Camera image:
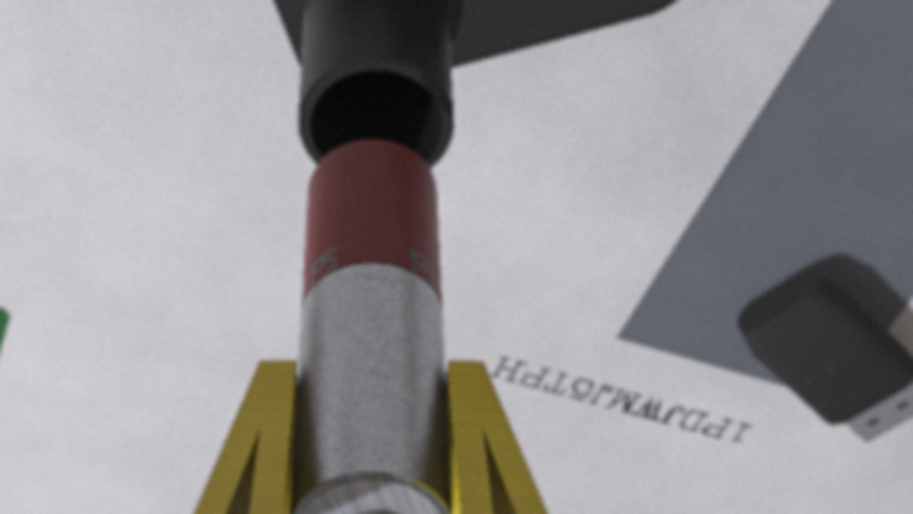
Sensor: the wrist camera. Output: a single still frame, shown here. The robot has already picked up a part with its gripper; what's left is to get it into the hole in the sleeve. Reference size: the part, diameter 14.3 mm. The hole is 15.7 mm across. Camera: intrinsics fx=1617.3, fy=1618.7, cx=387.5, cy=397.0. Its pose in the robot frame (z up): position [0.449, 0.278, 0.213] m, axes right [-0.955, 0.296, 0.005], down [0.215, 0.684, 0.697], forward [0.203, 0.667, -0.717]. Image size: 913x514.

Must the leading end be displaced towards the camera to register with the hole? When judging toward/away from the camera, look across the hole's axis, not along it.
no
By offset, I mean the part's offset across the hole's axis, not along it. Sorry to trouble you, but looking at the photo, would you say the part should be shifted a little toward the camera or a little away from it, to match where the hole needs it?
away
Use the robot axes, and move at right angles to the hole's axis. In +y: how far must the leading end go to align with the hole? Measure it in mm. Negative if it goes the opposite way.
1.8
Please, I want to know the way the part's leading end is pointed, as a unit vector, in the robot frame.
[0.01, 0.02, -1.00]
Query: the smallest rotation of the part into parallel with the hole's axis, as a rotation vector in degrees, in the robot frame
[-1, 0, 0]
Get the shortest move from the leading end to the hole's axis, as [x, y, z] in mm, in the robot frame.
[0.2, 1.8, 0.0]
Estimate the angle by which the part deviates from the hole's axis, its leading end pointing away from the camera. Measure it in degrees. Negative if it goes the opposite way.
1.2
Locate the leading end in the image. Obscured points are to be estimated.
[372, 192]
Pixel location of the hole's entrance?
[376, 126]
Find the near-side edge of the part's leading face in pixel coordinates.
[372, 138]
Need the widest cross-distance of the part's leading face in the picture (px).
130 px
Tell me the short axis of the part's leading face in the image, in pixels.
106 px
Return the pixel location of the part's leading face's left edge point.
[307, 192]
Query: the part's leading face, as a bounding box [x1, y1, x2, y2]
[307, 138, 437, 244]
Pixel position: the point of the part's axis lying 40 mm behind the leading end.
[371, 450]
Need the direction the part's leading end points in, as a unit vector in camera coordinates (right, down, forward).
[0.00, -0.68, 0.73]
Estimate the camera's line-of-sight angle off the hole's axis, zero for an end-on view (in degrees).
34.7°
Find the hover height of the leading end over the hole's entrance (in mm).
15.1 mm
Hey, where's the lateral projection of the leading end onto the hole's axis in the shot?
[376, 205]
